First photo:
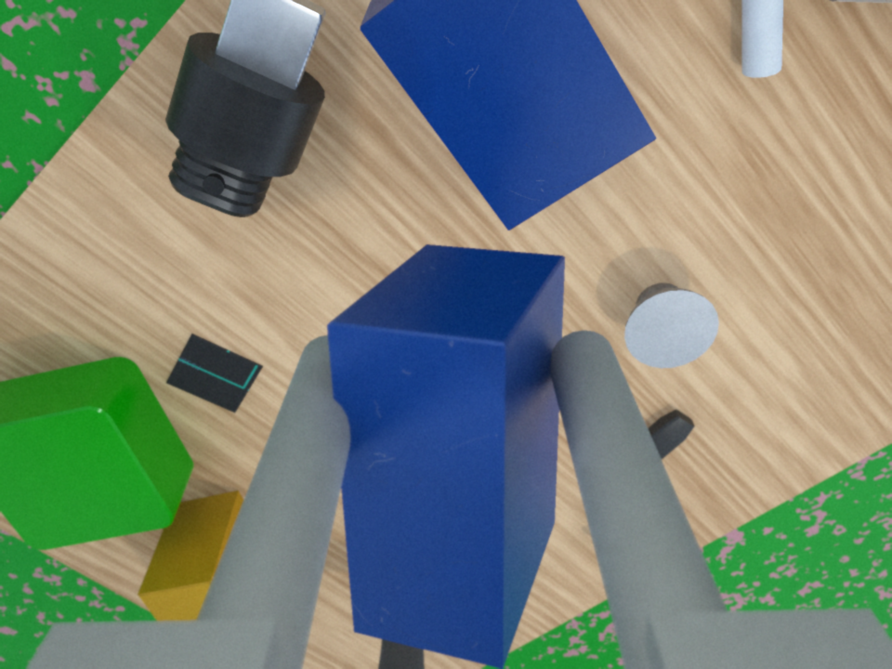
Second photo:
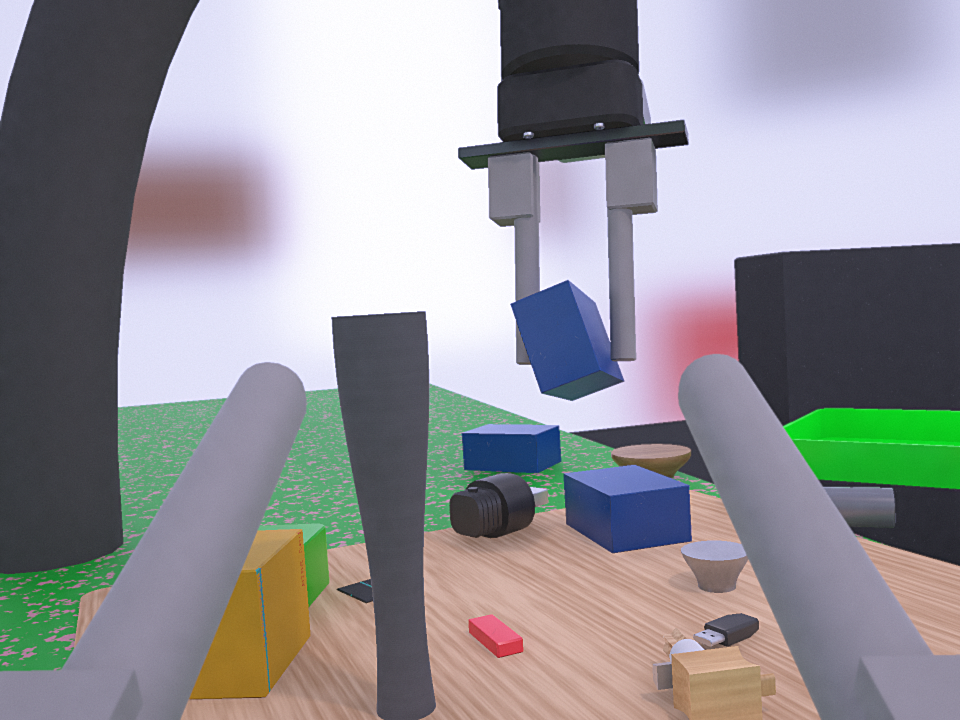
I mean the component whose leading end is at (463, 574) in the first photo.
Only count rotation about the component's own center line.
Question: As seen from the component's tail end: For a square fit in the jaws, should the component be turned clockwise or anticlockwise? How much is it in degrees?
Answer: Anticlockwise, 19 deg

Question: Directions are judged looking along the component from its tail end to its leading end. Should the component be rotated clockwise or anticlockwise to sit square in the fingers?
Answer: Anticlockwise

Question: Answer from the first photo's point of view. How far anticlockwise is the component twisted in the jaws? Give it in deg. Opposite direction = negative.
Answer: -19

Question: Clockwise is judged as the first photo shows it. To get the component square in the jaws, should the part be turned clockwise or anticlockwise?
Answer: Anticlockwise
